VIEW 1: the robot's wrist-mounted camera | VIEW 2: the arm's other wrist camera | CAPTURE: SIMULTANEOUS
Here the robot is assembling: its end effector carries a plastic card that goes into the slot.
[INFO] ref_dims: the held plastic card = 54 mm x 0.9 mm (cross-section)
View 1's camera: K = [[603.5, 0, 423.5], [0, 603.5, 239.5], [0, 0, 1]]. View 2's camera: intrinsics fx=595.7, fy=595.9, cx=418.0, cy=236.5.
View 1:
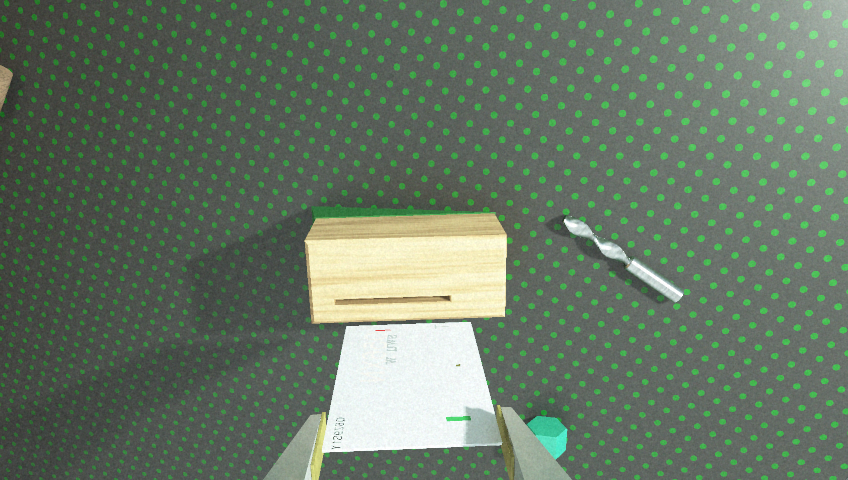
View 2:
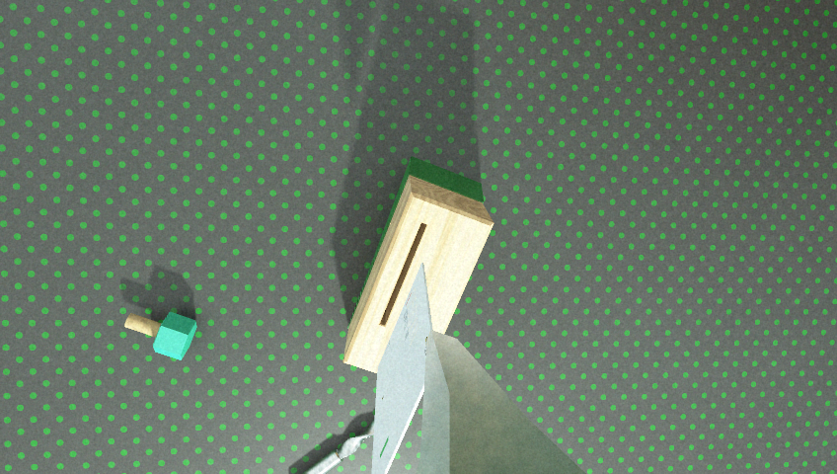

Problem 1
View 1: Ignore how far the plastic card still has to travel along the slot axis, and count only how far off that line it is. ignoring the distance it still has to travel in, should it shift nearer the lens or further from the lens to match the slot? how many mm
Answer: further from the lens, 1.5 mm
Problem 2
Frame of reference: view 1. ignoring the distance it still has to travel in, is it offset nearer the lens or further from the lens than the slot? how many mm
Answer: nearer the lens, 1.5 mm
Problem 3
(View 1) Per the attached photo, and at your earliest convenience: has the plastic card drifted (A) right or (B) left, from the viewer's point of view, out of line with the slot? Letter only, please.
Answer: A
